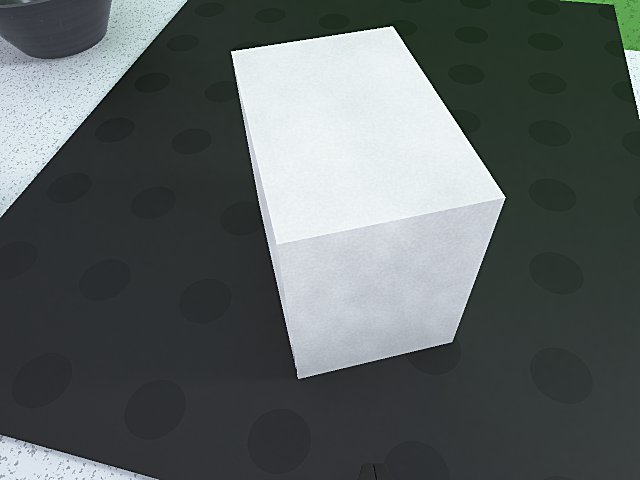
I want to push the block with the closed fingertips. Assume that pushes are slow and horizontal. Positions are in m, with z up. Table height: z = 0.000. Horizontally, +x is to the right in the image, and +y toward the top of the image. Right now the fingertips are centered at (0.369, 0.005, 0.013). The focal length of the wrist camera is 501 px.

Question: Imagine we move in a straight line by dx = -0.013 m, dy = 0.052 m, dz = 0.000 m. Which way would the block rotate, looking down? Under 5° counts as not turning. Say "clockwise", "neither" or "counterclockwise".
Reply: clockwise

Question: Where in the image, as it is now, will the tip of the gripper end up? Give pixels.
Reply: (325, 314)

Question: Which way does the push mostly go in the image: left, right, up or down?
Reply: up

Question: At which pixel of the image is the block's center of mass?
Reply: (345, 202)

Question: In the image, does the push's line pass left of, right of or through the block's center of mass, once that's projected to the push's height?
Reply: Left of it

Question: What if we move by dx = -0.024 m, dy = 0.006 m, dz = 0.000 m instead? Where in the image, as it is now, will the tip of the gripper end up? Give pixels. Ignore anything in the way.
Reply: (291, 450)
